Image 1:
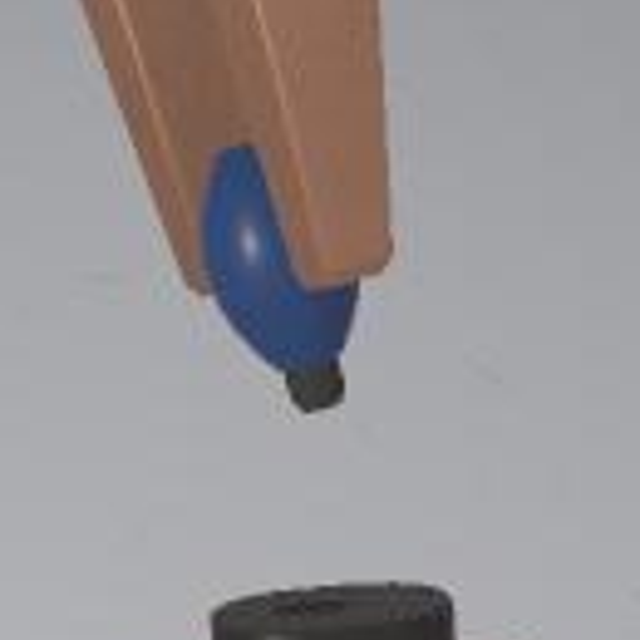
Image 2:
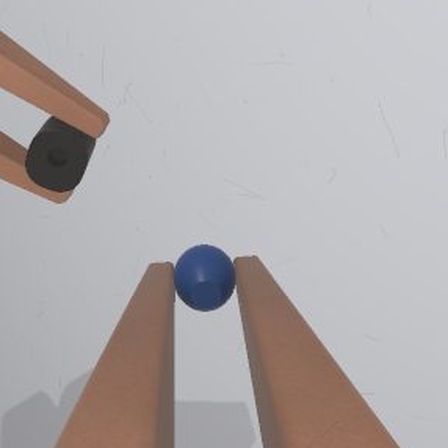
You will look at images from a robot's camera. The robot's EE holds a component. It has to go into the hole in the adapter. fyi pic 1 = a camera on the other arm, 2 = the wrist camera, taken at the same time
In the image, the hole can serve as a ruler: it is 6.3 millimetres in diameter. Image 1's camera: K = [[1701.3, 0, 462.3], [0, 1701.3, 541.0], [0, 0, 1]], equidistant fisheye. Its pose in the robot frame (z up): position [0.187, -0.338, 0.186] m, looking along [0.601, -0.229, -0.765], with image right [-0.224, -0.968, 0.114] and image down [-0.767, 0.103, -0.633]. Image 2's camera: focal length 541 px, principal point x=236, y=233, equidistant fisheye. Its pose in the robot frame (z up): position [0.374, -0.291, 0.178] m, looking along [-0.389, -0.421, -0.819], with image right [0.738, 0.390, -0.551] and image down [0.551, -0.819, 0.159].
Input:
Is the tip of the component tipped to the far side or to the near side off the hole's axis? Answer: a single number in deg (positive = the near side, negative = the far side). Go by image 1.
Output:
-7
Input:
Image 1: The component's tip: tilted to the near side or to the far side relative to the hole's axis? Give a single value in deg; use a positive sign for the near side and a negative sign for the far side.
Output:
-7
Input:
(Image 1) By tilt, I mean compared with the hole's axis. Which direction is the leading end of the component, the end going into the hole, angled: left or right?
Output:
right
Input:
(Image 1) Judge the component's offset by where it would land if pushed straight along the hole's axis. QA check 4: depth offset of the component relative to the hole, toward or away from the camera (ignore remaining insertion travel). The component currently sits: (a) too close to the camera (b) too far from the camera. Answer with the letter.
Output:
b
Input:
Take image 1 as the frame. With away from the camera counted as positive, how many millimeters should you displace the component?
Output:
-49.7 mm
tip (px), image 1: x=321, y=406
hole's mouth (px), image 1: x=309, y=607
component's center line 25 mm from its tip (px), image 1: x=259, y=178
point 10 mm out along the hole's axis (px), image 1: x=299, y=481
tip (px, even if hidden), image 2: x=203, y=256
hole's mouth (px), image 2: x=57, y=157
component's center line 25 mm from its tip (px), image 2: x=205, y=288
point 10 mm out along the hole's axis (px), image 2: x=50, y=170
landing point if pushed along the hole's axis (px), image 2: x=201, y=236
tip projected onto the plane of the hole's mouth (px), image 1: x=330, y=516
